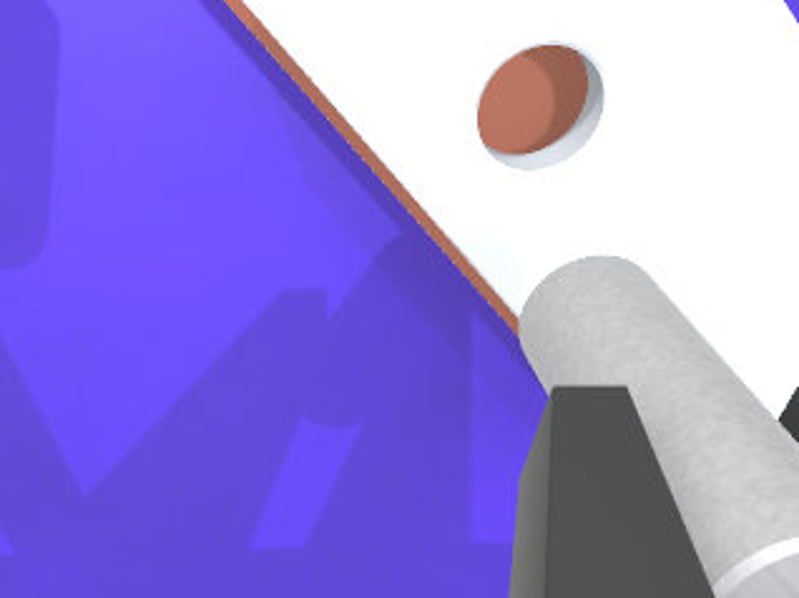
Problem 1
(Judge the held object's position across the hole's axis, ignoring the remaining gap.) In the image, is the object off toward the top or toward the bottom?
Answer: Bottom
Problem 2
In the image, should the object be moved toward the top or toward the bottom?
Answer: Top
